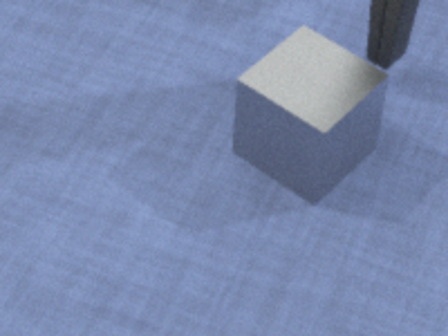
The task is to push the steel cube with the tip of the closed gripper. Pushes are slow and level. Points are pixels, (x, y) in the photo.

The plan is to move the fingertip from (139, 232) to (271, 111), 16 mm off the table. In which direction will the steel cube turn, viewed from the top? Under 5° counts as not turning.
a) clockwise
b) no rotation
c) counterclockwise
a
